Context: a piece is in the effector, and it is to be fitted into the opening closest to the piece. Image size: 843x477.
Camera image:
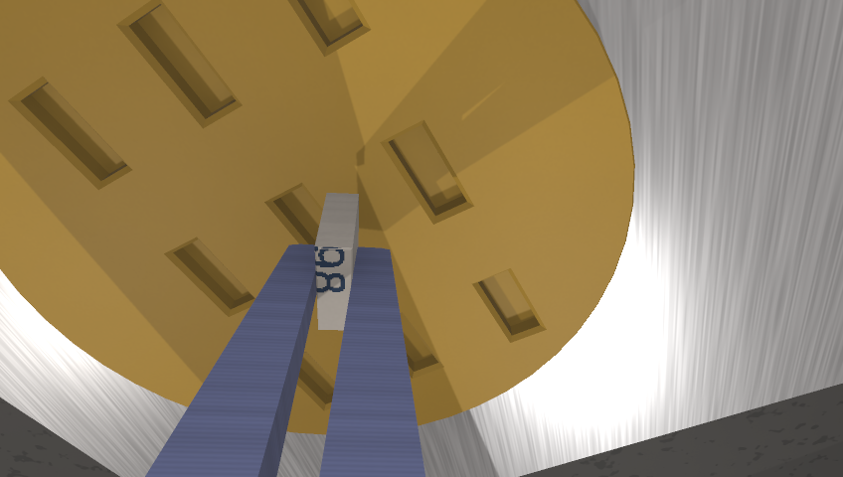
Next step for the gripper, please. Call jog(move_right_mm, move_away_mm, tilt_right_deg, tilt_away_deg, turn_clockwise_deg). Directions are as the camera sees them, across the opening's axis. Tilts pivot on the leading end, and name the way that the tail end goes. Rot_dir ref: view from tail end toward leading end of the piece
jog(-6.4, 7.3, -3, 3, -33)
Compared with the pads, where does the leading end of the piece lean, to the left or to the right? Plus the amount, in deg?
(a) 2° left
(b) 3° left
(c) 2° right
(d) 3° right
a
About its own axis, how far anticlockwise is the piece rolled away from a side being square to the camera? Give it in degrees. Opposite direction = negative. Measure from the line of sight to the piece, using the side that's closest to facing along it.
8
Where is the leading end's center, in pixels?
(343, 232)
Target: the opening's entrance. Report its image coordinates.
(313, 230)
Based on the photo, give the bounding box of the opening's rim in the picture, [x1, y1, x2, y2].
[271, 188, 353, 268]
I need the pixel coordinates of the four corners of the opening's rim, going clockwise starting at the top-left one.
(271, 203), (301, 188), (353, 256), (325, 268)
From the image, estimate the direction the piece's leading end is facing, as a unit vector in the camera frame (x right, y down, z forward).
[-0.06, -0.53, 0.85]
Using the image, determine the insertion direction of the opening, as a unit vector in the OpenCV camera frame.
[0.01, -0.55, 0.83]
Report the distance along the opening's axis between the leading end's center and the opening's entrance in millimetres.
7.5 mm
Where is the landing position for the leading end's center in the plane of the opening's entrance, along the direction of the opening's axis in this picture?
(348, 214)
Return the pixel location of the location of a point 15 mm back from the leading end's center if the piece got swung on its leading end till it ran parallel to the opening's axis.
(332, 275)
